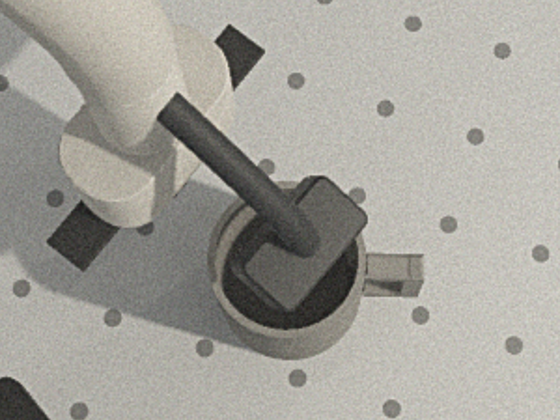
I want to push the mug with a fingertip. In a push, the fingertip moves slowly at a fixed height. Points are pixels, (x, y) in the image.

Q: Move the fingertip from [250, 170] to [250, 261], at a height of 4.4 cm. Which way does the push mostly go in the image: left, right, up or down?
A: down

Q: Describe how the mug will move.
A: It slides, and turns counterclockwise by about 40° (seen from above).
